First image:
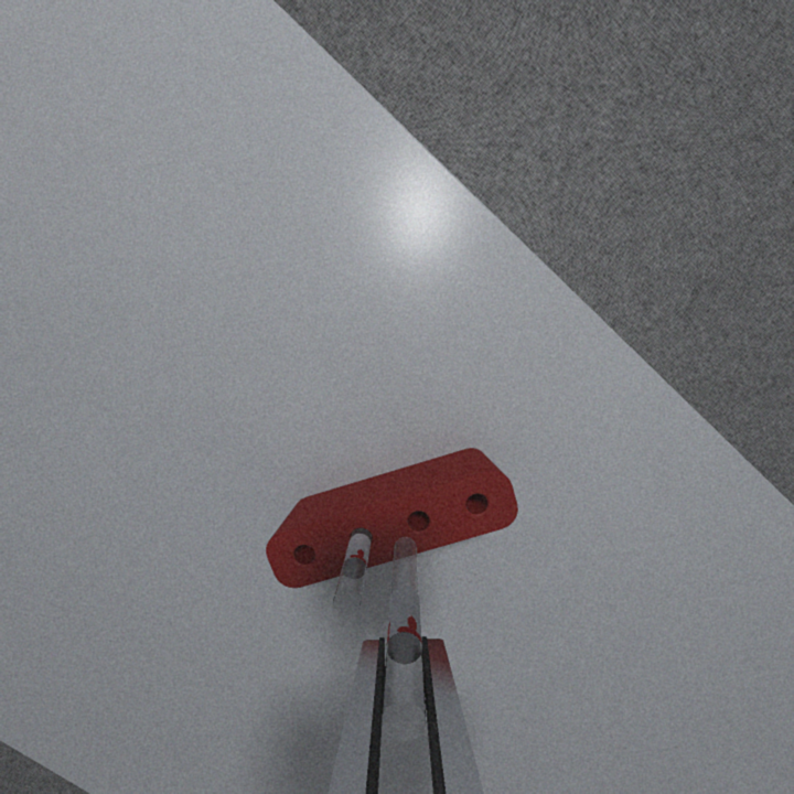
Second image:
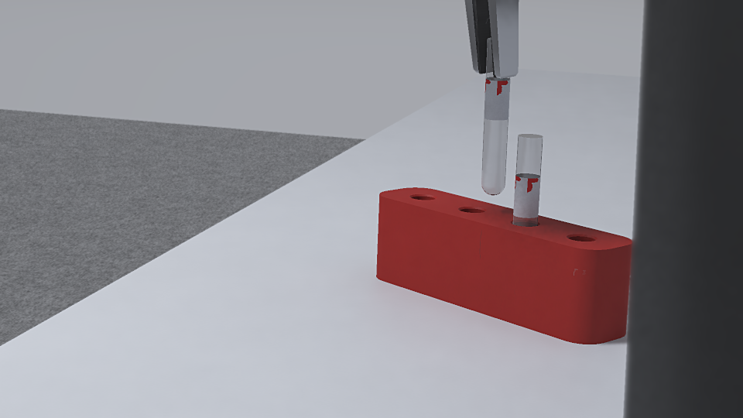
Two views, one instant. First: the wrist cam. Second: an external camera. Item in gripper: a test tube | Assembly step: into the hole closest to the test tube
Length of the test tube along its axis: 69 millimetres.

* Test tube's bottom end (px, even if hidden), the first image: x=405, y=542
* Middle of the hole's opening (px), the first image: x=418, y=522
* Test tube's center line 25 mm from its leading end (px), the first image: x=405, y=581
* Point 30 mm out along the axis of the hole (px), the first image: x=424, y=564
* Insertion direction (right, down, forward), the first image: [-0.01, -0.14, 0.99]
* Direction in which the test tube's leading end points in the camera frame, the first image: [0.03, -0.11, 0.99]
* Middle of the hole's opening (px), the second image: x=472, y=209
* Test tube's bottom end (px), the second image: x=492, y=194
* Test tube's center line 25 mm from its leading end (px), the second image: x=495, y=139
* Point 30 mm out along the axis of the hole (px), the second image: x=476, y=143
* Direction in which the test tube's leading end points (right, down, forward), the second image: [-0.02, 0.97, 0.25]
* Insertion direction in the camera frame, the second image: [-0.04, 0.98, 0.21]
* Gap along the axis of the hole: 7.9 mm
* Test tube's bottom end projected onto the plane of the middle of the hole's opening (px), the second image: x=491, y=212
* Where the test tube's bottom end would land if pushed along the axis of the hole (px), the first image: x=405, y=532

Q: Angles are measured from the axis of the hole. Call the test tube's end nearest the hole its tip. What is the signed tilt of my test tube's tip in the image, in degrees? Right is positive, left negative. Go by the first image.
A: 2°

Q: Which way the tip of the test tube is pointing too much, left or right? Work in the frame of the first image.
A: It points too much to the right.

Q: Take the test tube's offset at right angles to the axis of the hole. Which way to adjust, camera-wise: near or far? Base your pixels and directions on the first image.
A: Near.

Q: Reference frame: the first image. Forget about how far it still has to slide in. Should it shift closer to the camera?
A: Yes

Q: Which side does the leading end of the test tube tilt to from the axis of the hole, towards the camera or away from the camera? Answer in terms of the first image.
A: Away

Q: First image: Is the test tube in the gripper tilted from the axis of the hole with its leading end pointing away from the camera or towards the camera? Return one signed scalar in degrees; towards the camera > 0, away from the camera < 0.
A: -2
